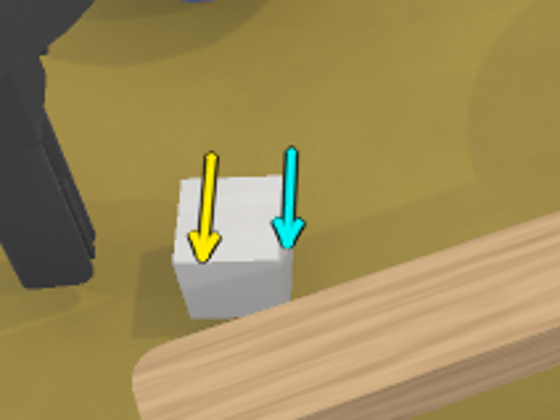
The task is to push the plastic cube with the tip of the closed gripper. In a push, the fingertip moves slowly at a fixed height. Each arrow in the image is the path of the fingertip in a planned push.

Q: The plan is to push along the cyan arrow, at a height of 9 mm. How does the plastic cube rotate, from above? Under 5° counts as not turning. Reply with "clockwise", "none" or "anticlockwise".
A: clockwise
